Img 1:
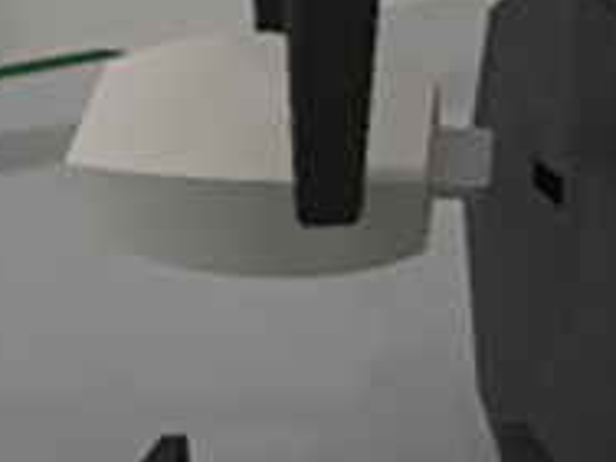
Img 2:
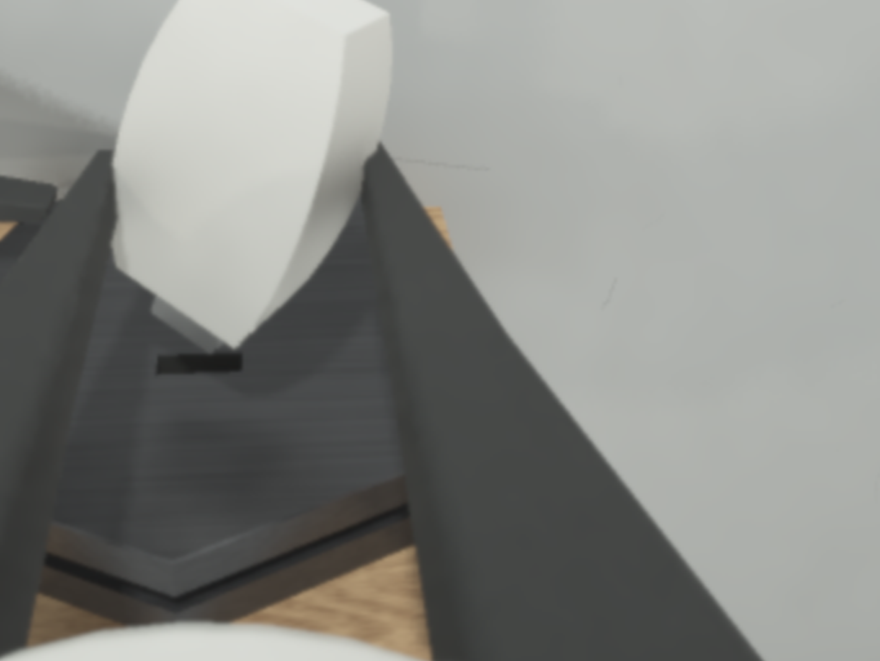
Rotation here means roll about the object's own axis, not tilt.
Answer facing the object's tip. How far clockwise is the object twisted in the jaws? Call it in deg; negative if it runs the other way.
-31.1
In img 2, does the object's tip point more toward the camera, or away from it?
Away
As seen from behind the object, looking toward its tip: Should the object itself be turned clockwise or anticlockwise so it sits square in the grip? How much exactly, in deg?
Anticlockwise, 31.1°
